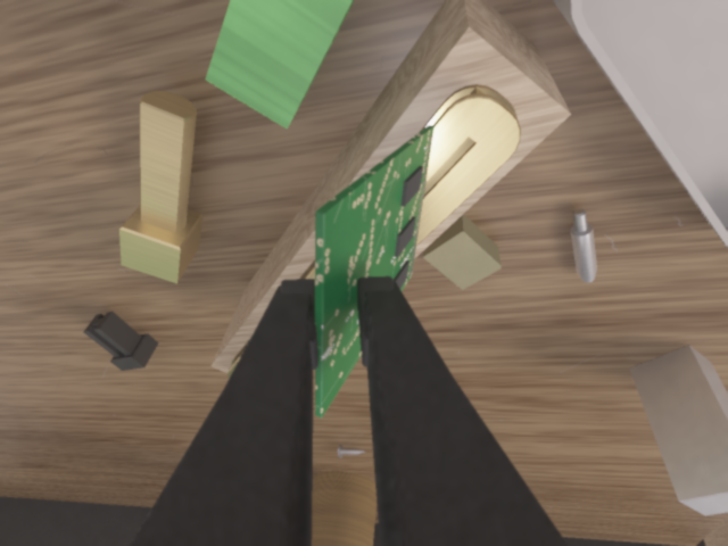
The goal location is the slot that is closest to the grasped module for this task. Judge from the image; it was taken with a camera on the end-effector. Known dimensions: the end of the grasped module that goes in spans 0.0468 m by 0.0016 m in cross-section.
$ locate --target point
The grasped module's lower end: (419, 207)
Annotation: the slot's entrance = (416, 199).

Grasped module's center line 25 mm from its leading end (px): (389, 244)
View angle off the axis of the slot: 34°
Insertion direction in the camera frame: [0.12, -0.70, 0.70]
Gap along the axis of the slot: 6.3 mm
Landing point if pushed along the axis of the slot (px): (420, 195)
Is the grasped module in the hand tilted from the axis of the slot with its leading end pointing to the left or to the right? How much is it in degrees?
16° right
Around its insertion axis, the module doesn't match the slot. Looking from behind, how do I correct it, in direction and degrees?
Clockwise by 32°
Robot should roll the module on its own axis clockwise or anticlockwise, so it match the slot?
clockwise
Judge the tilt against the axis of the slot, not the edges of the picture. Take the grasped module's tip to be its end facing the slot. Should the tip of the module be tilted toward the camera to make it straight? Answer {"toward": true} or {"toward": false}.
{"toward": true}
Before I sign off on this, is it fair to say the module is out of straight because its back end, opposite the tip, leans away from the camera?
No
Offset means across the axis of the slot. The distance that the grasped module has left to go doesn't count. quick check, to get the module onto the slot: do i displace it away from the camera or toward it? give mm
away from the camera, 1.5 mm
